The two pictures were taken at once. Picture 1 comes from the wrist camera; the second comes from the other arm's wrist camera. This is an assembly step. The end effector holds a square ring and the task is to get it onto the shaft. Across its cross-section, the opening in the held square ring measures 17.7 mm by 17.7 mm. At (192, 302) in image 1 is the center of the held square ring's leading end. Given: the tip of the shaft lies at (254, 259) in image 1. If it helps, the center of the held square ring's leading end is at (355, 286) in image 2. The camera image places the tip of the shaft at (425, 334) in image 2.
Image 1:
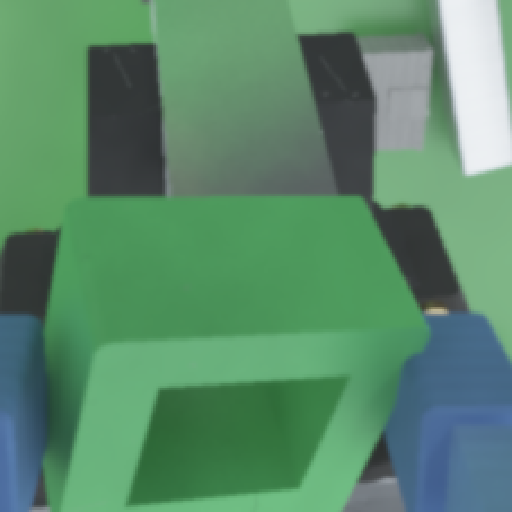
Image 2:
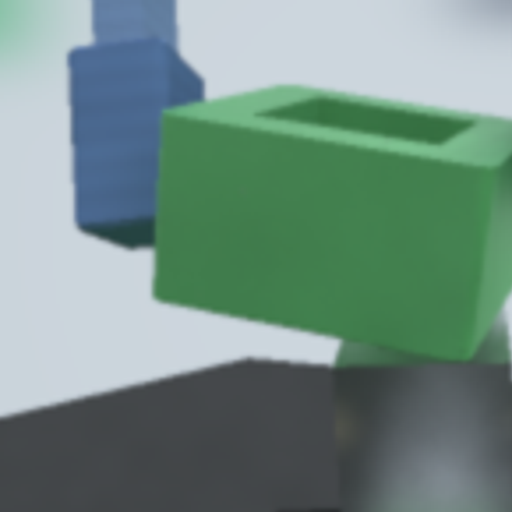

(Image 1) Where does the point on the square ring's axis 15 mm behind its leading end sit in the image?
(229, 423)
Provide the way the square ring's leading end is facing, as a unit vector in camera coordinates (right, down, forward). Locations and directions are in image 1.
[-0.25, -0.65, 0.72]
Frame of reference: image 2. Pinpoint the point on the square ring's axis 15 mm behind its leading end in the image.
(370, 141)
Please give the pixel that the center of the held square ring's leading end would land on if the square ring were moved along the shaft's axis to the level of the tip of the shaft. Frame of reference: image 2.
(357, 336)
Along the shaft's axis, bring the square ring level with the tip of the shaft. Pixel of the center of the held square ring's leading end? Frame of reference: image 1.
(189, 265)
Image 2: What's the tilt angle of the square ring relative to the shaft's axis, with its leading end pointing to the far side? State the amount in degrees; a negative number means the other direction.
1
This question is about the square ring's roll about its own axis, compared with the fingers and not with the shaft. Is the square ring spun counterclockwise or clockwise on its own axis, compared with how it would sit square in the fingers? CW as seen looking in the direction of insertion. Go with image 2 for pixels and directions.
Clockwise
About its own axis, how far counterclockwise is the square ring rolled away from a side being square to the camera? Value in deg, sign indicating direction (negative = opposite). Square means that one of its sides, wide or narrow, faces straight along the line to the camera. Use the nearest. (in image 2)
-16
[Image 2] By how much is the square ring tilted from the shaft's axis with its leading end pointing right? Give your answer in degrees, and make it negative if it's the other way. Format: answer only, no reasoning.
-9
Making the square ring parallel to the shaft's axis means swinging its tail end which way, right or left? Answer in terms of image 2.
Left
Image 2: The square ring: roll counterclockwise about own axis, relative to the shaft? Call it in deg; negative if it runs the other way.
-13
